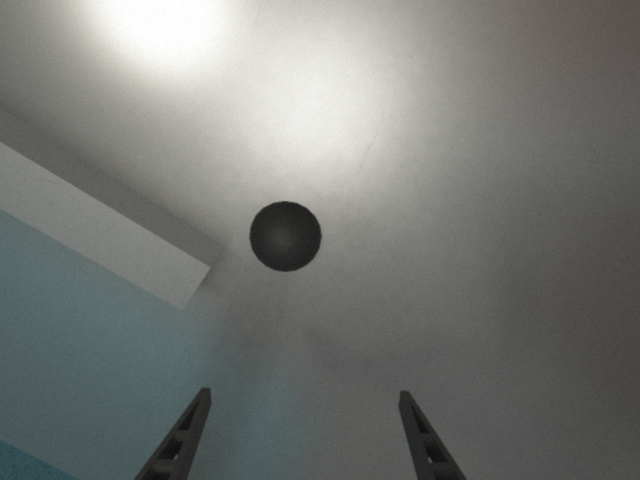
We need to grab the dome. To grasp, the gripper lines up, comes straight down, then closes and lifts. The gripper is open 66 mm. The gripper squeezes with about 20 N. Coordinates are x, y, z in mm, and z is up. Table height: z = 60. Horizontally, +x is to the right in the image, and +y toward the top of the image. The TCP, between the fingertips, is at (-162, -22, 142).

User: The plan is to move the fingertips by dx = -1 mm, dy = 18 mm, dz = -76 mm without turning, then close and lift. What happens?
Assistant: It slips out as the fingers close.

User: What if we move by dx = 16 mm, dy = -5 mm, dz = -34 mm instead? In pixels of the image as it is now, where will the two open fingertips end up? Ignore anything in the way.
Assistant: (269, 346) and (418, 349)

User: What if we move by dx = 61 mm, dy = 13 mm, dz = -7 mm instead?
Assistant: (384, 349) and (566, 353)

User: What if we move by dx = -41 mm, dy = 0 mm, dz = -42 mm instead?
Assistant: (144, 327) and (289, 330)
